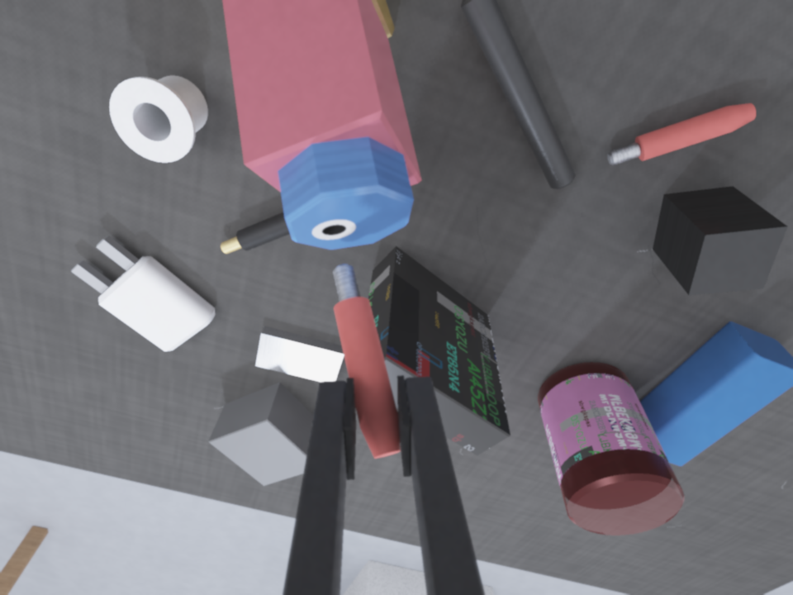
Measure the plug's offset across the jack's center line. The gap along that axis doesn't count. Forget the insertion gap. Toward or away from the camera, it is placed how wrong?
Too far away from the camera
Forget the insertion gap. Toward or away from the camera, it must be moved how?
Toward the camera
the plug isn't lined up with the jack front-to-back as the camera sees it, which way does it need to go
forward, toward the camera
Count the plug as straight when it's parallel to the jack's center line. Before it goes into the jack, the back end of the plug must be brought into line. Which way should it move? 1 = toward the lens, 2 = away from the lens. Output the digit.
2
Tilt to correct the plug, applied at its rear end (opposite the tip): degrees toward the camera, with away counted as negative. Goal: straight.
-8°
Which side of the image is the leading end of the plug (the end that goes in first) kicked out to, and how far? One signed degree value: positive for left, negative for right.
3°
